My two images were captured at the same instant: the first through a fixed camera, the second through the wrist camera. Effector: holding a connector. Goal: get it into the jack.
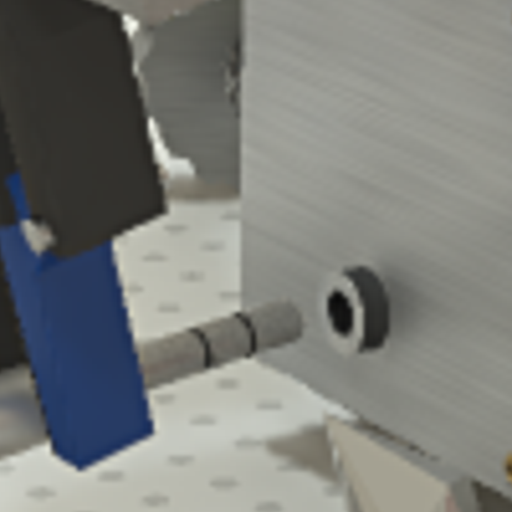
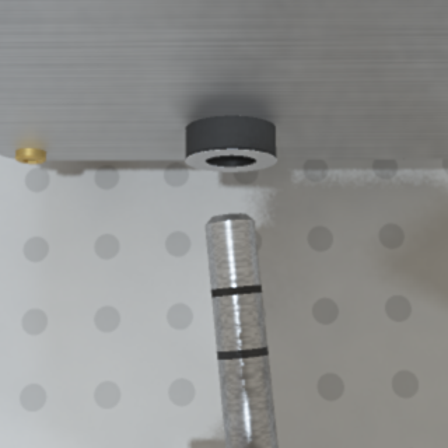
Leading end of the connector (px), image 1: (295, 317)
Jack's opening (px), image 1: (340, 313)
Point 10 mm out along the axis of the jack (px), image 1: (279, 325)
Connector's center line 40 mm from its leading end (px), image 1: (53, 398)
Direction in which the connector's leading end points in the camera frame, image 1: [0.71, -0.22, 0.67]
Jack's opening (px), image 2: (231, 161)
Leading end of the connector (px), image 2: (229, 215)
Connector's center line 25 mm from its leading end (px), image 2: (249, 420)
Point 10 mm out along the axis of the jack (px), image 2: (231, 237)
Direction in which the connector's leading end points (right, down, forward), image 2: [-0.09, -0.98, 0.19]
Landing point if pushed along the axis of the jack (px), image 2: (228, 159)
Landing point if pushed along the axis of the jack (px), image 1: (339, 308)
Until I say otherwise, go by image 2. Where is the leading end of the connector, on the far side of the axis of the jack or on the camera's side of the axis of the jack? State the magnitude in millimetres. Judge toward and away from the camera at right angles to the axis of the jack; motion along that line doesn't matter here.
Camera's side, 0.6 mm
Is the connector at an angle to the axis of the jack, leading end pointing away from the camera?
No
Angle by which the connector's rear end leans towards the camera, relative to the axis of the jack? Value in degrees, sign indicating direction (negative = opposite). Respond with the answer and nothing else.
-4
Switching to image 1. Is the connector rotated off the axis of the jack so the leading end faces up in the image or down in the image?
Up
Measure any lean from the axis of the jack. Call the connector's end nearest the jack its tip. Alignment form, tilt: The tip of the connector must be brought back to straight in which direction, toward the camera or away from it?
The tip must be brought back 3° toward the camera.
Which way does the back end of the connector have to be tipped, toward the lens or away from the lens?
Away from the lens
